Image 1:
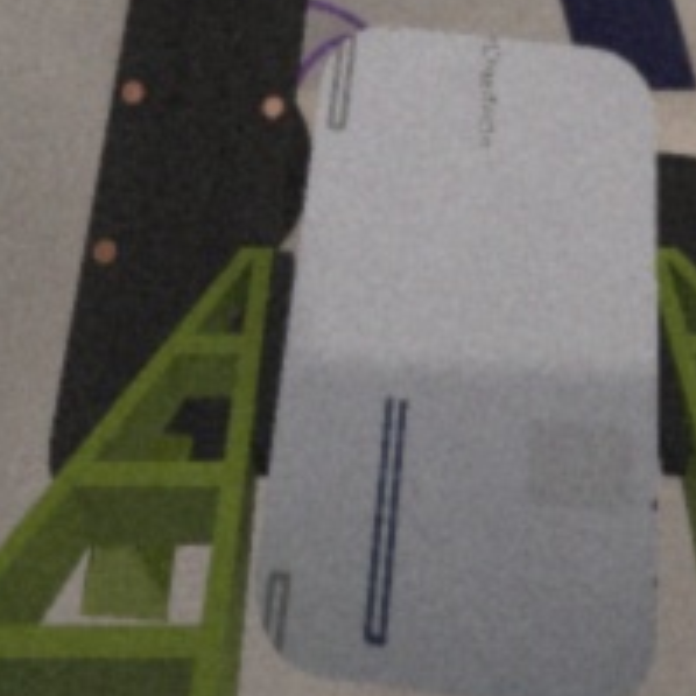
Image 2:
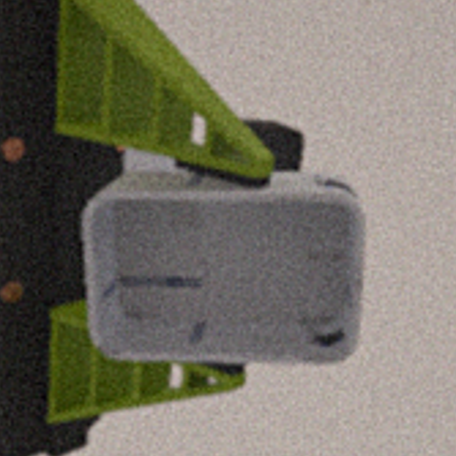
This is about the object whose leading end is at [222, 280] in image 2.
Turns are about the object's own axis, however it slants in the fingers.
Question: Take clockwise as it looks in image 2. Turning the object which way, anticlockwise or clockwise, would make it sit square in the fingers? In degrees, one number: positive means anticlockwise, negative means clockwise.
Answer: -6.3
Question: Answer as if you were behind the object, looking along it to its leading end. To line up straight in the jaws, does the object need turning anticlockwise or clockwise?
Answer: anticlockwise
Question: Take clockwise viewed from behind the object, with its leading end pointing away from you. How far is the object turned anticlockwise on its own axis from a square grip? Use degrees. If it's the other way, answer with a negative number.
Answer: -6.3
